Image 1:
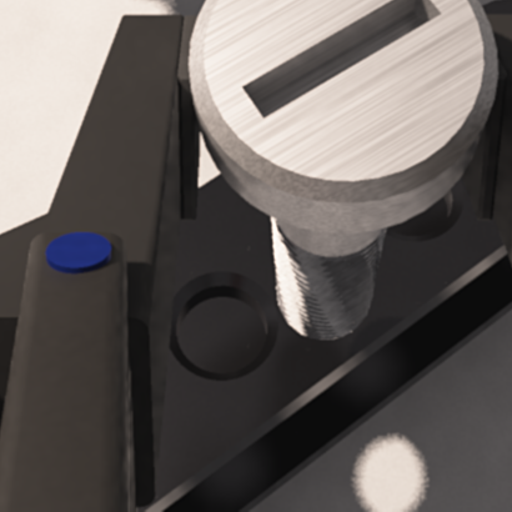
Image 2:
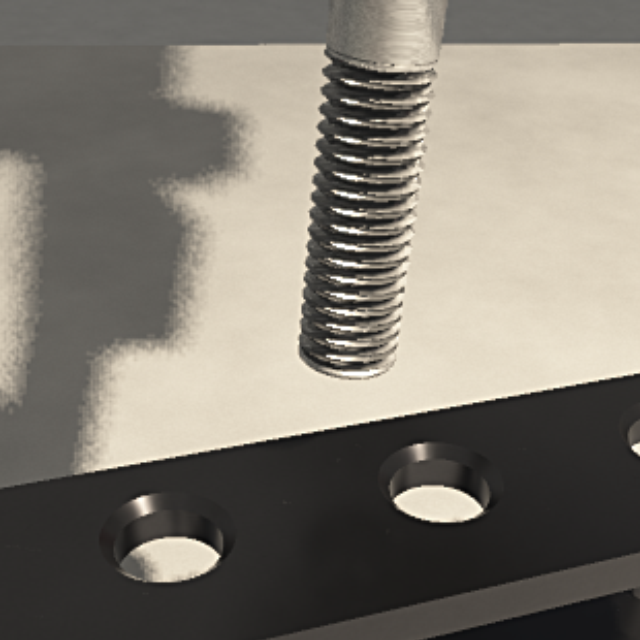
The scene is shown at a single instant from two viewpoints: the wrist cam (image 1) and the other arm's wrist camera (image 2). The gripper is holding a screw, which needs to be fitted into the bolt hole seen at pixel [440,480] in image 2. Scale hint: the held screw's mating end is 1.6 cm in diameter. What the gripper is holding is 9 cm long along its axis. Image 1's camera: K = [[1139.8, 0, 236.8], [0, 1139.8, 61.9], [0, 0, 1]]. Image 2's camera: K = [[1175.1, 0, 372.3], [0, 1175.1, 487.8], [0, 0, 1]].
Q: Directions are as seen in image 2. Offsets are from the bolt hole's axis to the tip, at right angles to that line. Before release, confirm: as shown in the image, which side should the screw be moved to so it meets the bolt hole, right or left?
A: Right

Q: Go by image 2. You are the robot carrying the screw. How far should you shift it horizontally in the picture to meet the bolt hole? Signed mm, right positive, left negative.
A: +17 mm

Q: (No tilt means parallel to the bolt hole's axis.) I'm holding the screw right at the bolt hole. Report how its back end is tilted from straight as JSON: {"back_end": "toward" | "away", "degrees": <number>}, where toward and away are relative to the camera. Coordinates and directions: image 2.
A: {"back_end": "away", "degrees": 6}

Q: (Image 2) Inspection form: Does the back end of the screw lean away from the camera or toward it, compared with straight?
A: The back end leans 6° away from the camera.

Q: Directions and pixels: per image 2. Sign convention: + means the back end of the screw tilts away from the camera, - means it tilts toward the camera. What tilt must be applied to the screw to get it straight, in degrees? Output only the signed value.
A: -6

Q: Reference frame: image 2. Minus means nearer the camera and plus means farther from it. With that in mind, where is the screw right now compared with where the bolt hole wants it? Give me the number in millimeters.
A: +5 mm

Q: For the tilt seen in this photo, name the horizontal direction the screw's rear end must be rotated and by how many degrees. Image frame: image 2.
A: Left, 4°
